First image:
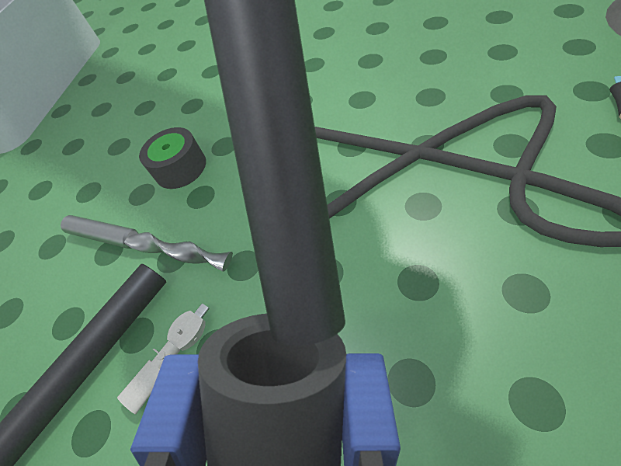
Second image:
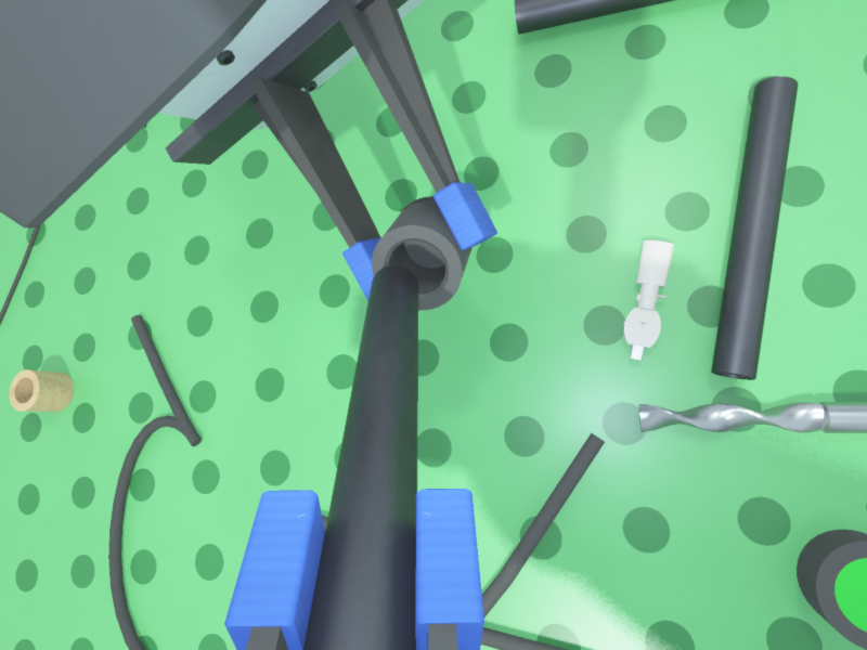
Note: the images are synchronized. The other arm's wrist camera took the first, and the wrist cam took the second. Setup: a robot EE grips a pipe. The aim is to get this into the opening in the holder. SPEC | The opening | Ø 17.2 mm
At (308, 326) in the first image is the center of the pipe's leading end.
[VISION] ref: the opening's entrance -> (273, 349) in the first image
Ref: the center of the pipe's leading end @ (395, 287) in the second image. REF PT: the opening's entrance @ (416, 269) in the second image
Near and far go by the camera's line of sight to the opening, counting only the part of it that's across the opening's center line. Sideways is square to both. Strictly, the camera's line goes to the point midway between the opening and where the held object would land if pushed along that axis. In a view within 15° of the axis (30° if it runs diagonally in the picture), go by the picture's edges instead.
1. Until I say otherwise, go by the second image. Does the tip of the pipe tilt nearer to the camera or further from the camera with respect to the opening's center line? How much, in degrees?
6° further
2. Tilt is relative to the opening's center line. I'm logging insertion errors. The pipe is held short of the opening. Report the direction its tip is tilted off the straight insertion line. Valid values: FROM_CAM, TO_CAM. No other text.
FROM_CAM
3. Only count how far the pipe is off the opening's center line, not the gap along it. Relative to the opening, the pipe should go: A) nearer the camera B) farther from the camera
A
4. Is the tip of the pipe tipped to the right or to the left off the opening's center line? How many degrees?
11° left
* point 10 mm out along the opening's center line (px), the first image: (272, 301)
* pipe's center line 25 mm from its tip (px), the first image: (283, 190)
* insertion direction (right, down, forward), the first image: [-0.01, 0.95, 0.31]
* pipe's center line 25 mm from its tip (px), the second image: (390, 331)
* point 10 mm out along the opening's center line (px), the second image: (408, 284)
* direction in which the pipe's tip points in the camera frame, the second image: [-0.02, -0.50, 0.86]
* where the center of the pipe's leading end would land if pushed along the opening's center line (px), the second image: (399, 279)
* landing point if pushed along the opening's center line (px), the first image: (307, 349)
